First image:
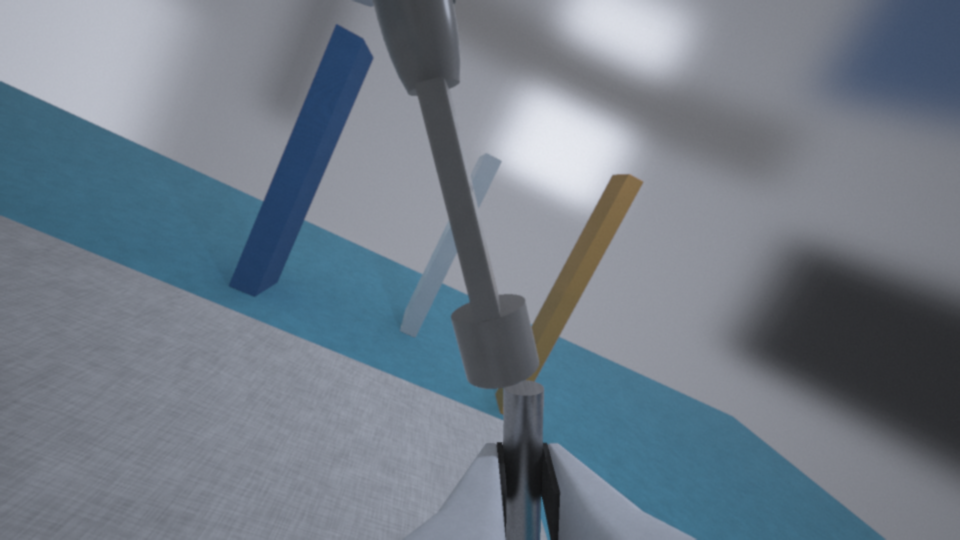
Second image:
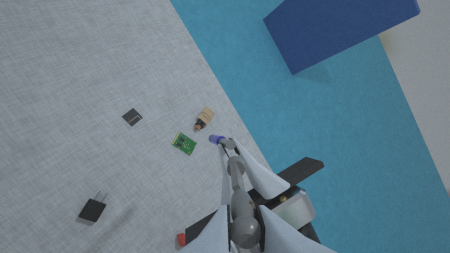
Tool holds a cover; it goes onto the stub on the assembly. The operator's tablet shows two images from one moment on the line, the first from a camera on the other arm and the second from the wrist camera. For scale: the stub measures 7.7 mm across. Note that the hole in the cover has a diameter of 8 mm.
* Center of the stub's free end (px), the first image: (523, 387)
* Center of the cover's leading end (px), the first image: (503, 370)
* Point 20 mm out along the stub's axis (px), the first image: (525, 283)
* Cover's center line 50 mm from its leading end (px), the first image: (422, 38)
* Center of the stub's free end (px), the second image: (230, 144)
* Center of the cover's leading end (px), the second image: (235, 163)
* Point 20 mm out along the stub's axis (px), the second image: (236, 146)
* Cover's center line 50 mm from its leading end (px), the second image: (241, 202)
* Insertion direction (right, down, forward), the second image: [-0.17, 0.02, 0.99]
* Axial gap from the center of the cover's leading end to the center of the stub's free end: 8 mm
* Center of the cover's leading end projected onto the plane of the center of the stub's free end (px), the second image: (232, 162)
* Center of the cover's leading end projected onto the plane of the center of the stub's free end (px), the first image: (502, 416)
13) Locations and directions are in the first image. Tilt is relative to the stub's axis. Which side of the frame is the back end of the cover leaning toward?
Left
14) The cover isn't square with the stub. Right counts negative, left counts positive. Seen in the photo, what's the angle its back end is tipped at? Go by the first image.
13°
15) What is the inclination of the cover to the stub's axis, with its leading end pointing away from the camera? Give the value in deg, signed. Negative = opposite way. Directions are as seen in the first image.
7
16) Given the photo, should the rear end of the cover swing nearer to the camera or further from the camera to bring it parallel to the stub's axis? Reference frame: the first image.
Further
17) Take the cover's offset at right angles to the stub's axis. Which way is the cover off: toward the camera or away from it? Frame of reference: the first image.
Toward the camera, 13 mm.
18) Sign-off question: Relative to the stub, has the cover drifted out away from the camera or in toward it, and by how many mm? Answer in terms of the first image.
In toward the camera, 13 mm
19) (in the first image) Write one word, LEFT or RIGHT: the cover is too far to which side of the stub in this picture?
LEFT
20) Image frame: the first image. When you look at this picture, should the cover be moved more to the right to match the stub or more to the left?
right
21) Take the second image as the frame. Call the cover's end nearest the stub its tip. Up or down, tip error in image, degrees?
Up 12°
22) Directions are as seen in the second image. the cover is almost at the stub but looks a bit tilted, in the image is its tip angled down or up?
its tip is angled up.
